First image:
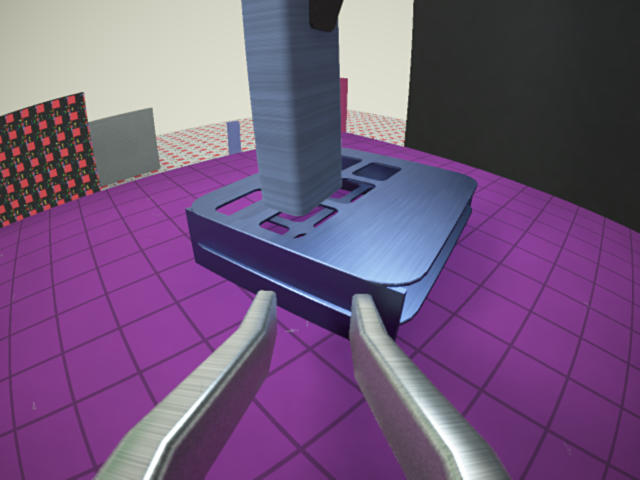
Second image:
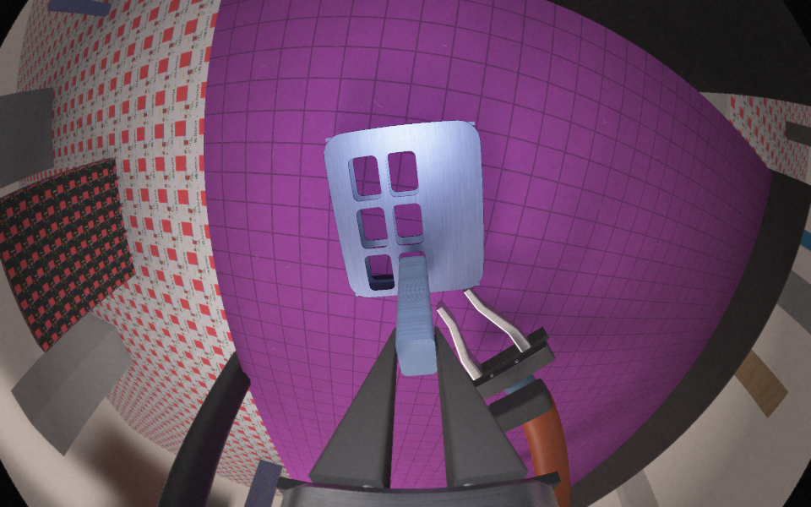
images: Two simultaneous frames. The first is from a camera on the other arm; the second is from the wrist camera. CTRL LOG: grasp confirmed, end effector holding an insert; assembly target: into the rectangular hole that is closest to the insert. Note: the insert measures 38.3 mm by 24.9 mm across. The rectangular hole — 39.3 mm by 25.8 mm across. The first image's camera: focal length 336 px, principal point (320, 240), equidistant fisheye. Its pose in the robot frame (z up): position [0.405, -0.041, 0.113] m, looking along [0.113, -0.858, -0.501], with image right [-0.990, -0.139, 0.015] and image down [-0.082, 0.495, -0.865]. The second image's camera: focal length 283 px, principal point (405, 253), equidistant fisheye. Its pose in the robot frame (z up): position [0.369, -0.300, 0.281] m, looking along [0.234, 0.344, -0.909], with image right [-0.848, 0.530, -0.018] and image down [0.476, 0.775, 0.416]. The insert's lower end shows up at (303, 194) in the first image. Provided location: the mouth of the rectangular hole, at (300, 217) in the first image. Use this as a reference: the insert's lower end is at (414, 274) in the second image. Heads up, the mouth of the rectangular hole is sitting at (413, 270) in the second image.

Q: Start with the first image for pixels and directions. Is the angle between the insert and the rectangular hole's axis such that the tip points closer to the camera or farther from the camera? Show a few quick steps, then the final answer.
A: If it were straight, the insert would be seen about 68° from end-on
It's seen about 63° from end-on
Its rear end leans 68 - 63 = 5° closer to the camera, so its tip points farther from the camera
=> farther

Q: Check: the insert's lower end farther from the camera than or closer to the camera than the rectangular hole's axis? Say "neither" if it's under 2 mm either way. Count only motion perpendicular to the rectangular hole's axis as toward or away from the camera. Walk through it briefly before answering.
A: The first image: tip at (303, 194), rectangular hole at (300, 217)
The second image: tip at (414, 274), rectangular hole at (413, 270)
Let g be the gap along the axis, d the offset away from the first image's camera, and s the offset to the right in the first image
s ≈ 2.0 mm
In the first image it looks 11.2 mm out along the axis: 0.9 g + 0.44 d = 11.2
In the second image it looks 3.8 mm out along the axis: 0.47 g - 0.66 d - 0.58 s = 3.8
Solving: g = 12.0 mm, d = 1.0 mm
=> neither

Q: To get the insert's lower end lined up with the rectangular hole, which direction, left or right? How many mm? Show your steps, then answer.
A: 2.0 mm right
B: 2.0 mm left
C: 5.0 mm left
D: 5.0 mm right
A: Tip at (303, 194), rectangular hole at (300, 217)
Gap along the axis ≈ 12.0 mm
Pushed straight in, it lands at (304, 216)
Its miss has a component of 3.9 px right
Scale that way ≈ 1.99 px/mm
Offset = 3.9 / 1.99 = 2.0 mm
=> B

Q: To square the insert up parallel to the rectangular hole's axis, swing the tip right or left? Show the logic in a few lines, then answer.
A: Tip at (303, 194)
50 mm back along its center line: (297, 91)
If it were straight, that would be at (303, 90)
The difference has a component of 6.7 px left
At about 2.3 px/mm, that's 6.7 / 2.3 = 2.9 mm
Its rear end leans asin(2.9 / 50) = 3° that way, so its tip points right
=> left

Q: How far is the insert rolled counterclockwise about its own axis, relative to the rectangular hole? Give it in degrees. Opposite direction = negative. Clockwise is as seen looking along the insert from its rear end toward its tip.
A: 1

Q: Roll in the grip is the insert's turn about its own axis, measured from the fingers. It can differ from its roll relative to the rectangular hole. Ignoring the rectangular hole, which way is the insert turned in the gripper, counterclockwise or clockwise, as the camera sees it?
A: It's turned counterclockwise in the gripper.

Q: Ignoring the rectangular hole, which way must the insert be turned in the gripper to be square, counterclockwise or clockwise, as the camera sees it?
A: It must be turned clockwise in the gripper.
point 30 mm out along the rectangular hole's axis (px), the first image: (299, 159)
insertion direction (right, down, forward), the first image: [-0.01, 0.87, 0.50]
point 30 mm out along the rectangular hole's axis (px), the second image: (413, 286)
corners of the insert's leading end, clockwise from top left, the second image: (398, 258), (425, 255), (429, 289), (403, 291)
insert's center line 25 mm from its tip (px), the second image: (414, 290)
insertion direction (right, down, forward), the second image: [0.02, -0.42, 0.91]
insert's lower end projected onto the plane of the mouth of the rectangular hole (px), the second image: (414, 268)
